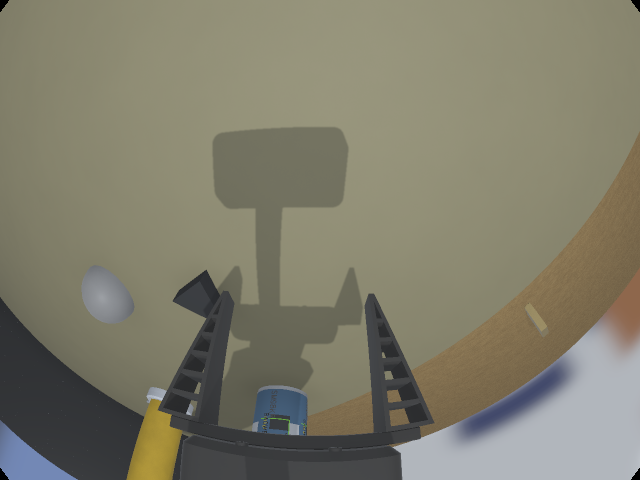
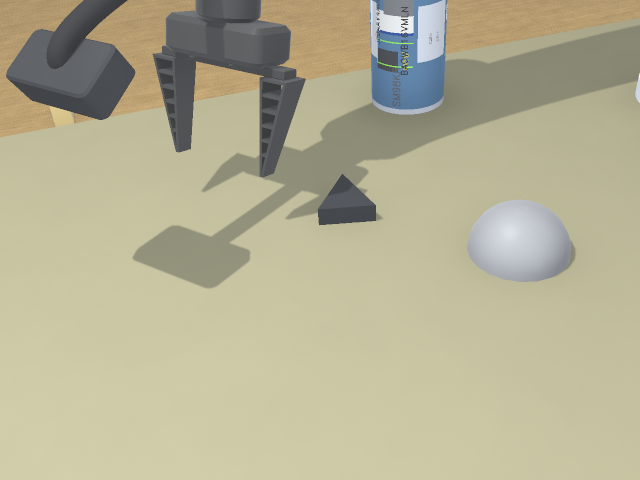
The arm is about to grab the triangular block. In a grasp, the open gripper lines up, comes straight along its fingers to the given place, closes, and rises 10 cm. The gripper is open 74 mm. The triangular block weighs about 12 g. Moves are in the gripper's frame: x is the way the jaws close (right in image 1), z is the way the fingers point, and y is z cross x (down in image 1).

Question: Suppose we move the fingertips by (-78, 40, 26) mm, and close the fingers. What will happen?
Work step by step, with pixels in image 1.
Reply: Open fingertips: (166, 289) and (248, 295)
Their height above the table: 4 mm
Way in: clear.
The fingers overlap it by 11 mm from their tips.
Width at the pads: 39 mm
Once gripped, the pads press on it about 5° from head-on.
Weight: about 12 g
Center of mass: (202, 298)
The pads can hold that.
Answer: It's held firmly, and lifts cleanly.

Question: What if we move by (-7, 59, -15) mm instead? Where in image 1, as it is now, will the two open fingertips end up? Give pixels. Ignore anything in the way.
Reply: (242, 354) and (344, 358)

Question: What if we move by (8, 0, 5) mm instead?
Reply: (246, 290) and (378, 291)

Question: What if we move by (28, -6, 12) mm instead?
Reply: (281, 275) and (412, 275)

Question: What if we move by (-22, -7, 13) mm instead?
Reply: (199, 268) and (326, 272)
